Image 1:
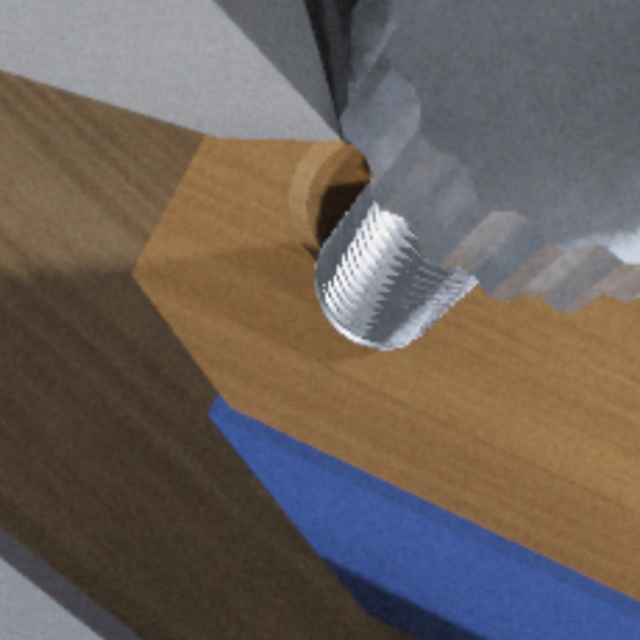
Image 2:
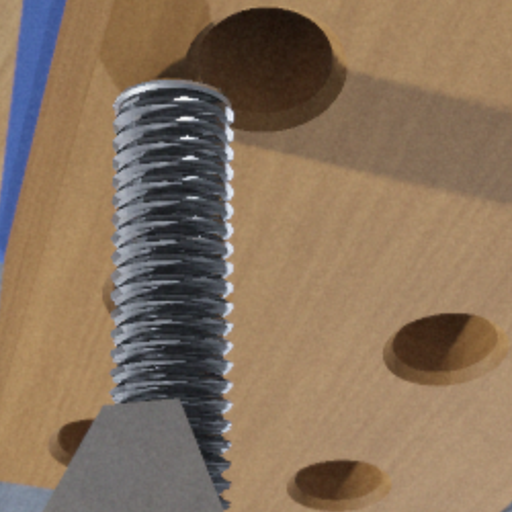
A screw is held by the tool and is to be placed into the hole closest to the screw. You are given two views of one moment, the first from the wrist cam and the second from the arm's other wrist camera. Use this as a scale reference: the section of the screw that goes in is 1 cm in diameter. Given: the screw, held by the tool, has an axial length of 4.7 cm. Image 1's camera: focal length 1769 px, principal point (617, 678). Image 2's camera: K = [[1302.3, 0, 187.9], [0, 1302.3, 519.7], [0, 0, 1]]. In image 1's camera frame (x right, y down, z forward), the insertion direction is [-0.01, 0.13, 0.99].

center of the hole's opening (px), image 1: (376, 199)
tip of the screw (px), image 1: (376, 286)
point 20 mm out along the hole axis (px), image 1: (337, 77)
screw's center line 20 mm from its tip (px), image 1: (453, 201)
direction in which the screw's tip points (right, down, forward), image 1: [-0.38, 0.07, 0.92]
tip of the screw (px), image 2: (173, 102)
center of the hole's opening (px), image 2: (265, 72)
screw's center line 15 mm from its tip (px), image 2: (171, 280)
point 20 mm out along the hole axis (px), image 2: (266, 265)
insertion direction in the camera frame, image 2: [0.02, -0.88, 0.47]
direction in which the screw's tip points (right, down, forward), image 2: [0.01, -0.99, 0.11]
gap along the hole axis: 2 mm
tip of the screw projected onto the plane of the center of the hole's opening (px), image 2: (173, 86)
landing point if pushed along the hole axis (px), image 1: (379, 295)

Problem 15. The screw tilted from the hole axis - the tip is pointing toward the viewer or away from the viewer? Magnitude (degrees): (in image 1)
10 degrees away

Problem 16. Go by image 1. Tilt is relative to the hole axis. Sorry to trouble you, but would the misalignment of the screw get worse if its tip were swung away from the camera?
Yes

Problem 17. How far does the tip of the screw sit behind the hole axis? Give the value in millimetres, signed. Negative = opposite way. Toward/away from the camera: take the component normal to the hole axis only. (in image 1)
-7

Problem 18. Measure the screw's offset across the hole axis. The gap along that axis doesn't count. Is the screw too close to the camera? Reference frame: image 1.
Yes.
